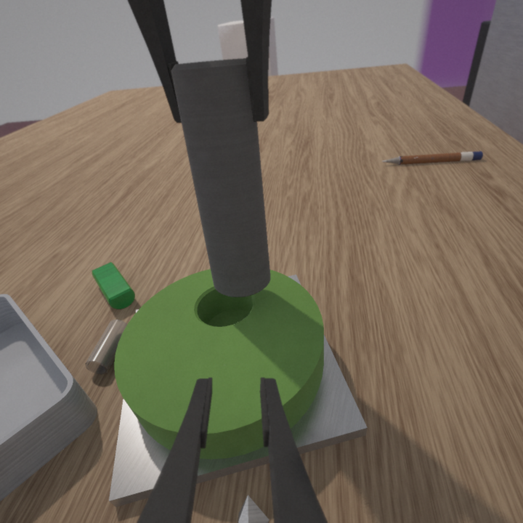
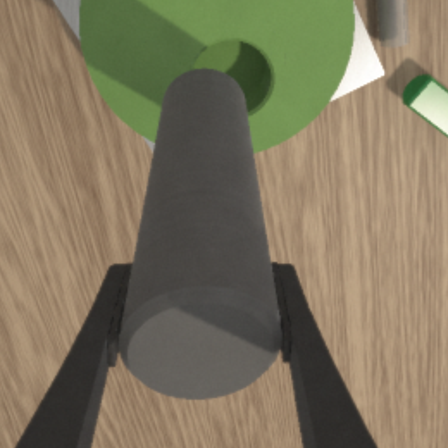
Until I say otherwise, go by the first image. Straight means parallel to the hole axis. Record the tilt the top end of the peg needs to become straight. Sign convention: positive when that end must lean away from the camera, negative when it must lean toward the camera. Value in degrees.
-6°
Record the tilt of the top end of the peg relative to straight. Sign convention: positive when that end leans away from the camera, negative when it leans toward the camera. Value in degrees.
6°
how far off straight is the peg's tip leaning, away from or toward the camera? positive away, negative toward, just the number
-6°
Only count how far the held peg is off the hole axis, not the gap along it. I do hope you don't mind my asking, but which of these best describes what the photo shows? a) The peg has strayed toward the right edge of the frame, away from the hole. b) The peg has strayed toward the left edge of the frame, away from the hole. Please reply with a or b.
a
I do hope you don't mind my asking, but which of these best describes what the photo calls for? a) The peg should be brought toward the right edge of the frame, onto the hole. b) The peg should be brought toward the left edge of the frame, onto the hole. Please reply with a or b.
b
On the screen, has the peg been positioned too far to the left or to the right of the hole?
It has been positioned too far to the right.
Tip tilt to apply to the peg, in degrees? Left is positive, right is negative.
-3°
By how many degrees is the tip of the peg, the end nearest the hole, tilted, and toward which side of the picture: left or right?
3° to the left
